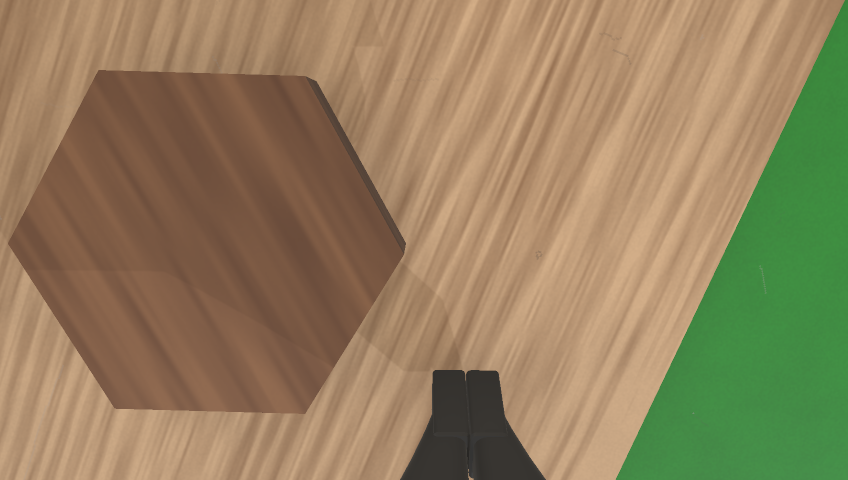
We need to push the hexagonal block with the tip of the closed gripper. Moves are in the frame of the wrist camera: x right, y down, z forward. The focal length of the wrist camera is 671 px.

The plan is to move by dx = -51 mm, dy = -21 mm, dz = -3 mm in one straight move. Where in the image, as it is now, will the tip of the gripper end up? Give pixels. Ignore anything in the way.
(244, 304)

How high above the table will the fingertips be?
7 mm

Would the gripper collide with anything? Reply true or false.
true
